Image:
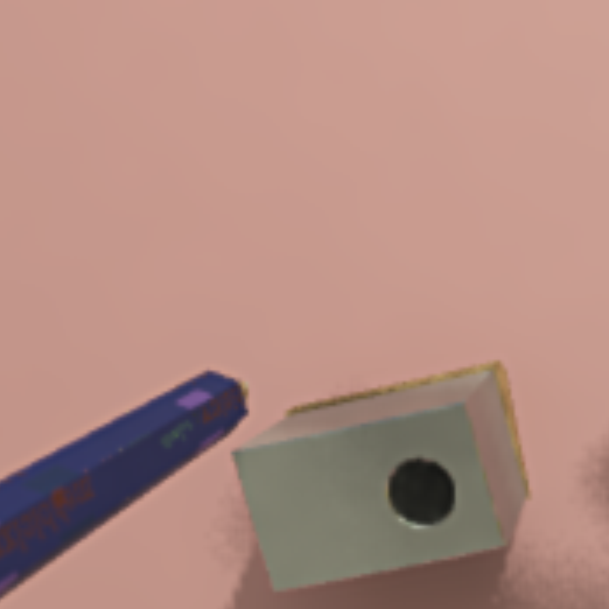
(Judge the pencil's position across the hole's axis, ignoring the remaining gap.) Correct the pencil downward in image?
Yes

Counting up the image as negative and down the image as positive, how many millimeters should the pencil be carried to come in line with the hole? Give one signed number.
+16.7 mm

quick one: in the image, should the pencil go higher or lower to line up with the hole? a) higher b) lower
b

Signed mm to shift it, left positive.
-27.6 mm

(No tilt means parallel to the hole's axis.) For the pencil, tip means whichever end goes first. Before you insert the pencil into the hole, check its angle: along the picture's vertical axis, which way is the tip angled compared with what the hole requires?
Up

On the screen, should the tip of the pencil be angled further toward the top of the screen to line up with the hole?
No

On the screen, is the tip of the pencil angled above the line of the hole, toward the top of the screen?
Yes
